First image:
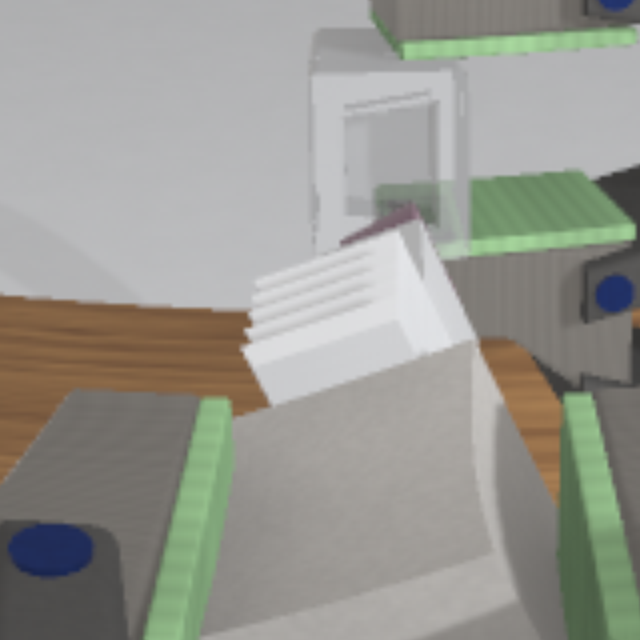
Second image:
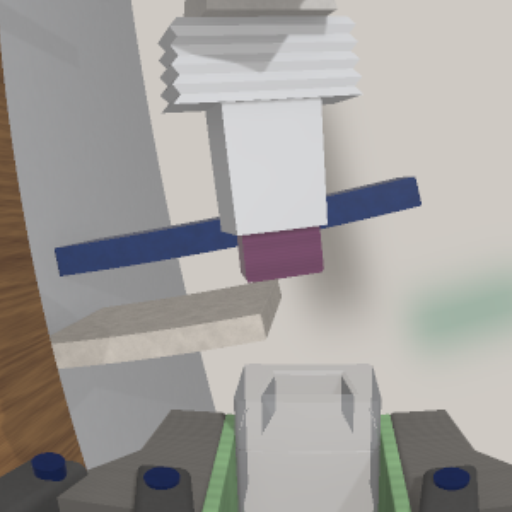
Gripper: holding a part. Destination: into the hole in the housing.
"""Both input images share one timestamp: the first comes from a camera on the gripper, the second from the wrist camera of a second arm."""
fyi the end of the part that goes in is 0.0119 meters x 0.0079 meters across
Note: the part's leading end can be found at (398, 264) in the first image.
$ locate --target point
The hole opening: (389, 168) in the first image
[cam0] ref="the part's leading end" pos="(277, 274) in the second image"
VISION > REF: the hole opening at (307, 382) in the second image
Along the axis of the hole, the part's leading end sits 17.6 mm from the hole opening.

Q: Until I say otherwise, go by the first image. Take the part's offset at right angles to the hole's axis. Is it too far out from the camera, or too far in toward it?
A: Too far out from the camera, 4 mm.
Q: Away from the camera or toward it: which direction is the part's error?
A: Away from the camera.
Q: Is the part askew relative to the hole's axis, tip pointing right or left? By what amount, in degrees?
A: Right, 3°
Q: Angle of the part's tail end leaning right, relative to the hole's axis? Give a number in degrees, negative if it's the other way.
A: -3
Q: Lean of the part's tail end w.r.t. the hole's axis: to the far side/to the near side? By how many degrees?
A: Far side, 5°
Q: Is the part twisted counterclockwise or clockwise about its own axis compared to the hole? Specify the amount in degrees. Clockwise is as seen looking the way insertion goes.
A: Counterclockwise, 22°
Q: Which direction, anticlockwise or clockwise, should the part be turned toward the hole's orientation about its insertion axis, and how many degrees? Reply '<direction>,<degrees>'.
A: clockwise,22
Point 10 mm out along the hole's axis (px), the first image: (393, 197)
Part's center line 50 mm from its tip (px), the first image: (398, 582)
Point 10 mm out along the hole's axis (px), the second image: (307, 322)
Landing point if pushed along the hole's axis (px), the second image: (279, 382)
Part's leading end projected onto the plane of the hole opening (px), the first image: (392, 207)
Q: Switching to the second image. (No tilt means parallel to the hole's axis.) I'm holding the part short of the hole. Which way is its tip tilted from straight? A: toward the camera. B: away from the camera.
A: A
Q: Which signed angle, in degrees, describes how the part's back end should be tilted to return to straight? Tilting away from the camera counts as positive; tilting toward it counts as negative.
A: -2°
